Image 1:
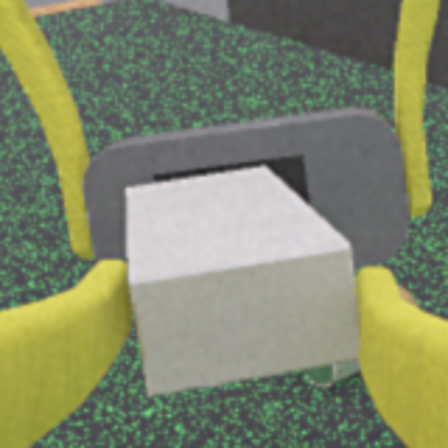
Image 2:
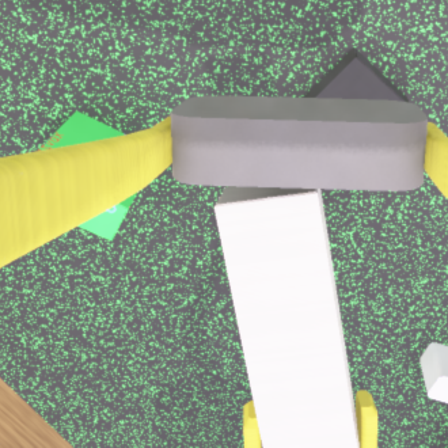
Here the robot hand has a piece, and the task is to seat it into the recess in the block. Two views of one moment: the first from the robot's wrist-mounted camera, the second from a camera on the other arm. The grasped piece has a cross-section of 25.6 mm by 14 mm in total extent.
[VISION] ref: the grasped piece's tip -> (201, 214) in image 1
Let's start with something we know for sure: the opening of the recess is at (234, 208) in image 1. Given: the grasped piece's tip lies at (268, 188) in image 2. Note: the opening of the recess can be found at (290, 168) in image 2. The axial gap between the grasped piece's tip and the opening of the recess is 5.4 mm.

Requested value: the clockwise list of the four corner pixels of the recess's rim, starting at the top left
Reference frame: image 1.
(152, 174), (303, 154), (315, 243), (166, 262)
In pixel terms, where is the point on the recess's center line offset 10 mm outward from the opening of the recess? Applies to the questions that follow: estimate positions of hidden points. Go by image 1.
(230, 218)
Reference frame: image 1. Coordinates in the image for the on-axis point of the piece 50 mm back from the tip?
(225, 267)
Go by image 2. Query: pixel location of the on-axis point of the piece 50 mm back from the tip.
(298, 358)
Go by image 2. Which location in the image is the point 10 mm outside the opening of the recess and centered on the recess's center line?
(290, 205)
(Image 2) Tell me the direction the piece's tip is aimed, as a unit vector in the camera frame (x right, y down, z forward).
[-0.15, -0.96, -0.22]
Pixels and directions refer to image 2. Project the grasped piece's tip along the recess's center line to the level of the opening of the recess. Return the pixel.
(268, 169)
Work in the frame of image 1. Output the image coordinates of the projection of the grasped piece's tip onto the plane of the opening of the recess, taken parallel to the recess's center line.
(204, 209)
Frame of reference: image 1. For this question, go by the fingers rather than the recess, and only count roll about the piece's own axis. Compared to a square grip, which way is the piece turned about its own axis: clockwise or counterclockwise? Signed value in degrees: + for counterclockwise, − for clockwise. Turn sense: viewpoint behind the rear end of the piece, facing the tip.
9
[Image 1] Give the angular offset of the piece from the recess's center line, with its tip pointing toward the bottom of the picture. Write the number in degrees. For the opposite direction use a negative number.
1
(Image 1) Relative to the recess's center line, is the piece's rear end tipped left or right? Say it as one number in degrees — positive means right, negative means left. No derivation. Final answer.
10
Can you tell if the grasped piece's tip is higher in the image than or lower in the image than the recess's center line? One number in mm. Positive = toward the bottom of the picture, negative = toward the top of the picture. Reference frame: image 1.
0.1
